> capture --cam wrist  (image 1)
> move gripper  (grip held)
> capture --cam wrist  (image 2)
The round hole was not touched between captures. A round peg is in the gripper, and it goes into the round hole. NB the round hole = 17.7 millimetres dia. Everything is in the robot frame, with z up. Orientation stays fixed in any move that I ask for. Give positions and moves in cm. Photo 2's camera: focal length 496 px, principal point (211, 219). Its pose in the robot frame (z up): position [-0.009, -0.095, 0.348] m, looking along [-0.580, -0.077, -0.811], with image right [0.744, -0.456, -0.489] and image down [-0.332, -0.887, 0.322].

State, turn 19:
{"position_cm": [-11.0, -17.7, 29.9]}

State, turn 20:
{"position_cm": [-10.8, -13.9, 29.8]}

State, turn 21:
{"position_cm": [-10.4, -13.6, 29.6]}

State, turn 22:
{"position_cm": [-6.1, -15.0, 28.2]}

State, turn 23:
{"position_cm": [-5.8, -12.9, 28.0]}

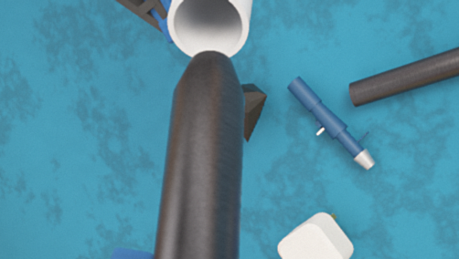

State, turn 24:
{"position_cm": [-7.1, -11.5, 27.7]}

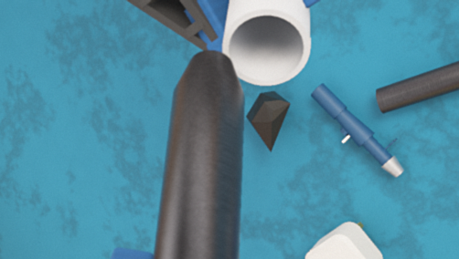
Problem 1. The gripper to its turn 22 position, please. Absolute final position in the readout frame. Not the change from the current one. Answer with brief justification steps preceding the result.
Now at [-7.1, -11.5, 27.7]
Move by [1.0, -3.5, 0.5]
x: -7.1 + 1.0 = -6.1
y: -11.5 - 3.5 = -15.0
z: 27.7 + 0.5 = 28.2
=> [-6.1, -15.0, 28.2]
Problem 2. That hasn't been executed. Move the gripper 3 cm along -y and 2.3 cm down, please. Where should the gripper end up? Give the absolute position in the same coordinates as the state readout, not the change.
[-7.1, -14.5, 25.4]
